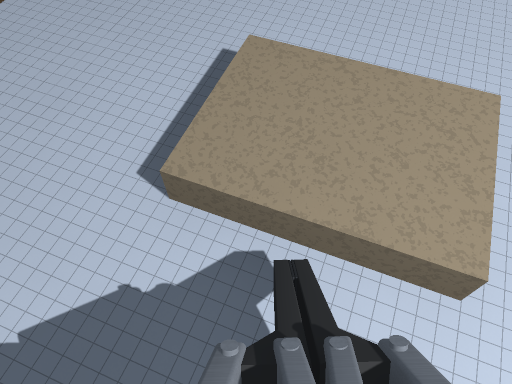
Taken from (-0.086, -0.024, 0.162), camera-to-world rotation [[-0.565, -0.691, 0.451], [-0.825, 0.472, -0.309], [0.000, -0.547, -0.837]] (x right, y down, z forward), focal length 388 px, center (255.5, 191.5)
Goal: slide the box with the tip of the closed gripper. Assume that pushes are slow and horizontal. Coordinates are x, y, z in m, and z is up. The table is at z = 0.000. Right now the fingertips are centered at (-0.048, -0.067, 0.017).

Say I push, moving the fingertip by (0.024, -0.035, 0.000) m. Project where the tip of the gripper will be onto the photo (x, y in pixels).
(320, 190)

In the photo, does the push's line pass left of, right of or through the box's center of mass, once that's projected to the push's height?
Through it

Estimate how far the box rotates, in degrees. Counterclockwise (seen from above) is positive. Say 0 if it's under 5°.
0

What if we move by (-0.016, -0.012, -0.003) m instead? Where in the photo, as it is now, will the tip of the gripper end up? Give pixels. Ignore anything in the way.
(338, 294)

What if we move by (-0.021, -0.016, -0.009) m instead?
(353, 303)

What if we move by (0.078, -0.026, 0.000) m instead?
(237, 126)
